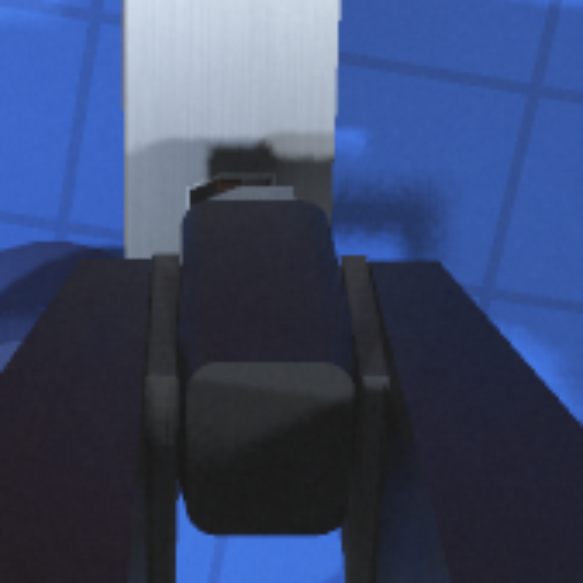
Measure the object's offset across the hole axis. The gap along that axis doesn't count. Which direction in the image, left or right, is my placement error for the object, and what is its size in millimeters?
Right, 1.8 mm
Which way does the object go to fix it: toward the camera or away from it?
Away from the camera, 2.1 mm.
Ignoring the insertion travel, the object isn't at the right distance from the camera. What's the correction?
Move it farther from the camera.
